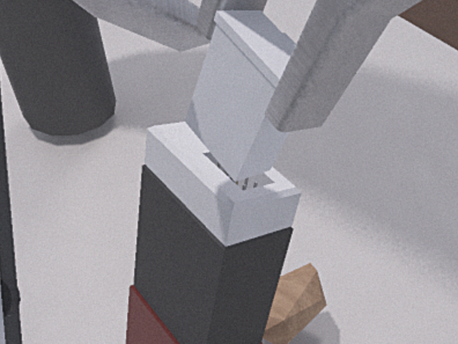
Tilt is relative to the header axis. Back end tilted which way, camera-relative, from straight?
Toward the camera.
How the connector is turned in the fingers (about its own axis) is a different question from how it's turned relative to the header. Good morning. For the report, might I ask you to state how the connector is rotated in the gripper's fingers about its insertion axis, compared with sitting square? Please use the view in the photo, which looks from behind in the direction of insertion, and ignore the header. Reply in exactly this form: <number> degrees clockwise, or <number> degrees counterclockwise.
6 degrees counterclockwise
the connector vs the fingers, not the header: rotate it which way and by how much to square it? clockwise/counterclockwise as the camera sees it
clockwise, 6°
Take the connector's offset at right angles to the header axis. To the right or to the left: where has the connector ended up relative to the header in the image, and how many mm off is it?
To the left, 3.8 mm
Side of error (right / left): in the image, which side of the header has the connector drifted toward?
Left
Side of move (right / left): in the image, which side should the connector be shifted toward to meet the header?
Right
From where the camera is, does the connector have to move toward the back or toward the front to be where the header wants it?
back
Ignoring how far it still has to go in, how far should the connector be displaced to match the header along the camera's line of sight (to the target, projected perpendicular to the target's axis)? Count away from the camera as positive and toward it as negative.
+26.5 mm
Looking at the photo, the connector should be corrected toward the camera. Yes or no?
No
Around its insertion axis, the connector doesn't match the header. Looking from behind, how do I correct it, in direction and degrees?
Clockwise by 6°
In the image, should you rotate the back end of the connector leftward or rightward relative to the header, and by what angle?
Leftward, 10°
